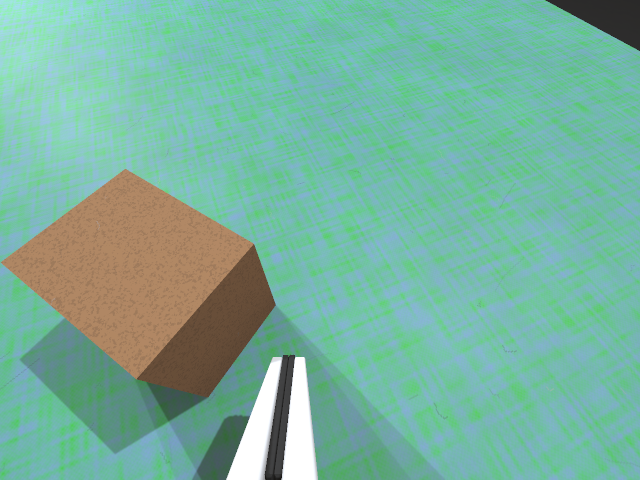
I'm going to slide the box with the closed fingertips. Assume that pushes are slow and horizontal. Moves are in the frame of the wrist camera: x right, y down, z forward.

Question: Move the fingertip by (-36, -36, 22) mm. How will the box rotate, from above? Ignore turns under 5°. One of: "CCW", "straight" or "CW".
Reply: CCW

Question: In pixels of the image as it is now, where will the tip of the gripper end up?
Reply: (208, 261)

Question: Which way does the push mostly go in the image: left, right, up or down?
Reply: up

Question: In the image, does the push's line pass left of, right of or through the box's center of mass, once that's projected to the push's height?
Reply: Right of it

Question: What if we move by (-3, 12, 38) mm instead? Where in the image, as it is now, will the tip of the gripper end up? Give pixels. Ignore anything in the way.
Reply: (291, 361)

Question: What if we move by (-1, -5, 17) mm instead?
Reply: (291, 339)

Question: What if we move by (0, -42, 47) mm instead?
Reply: (299, 244)

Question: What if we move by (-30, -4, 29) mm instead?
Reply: (227, 332)

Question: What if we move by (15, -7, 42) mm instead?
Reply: (330, 317)

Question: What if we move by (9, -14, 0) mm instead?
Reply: (317, 328)
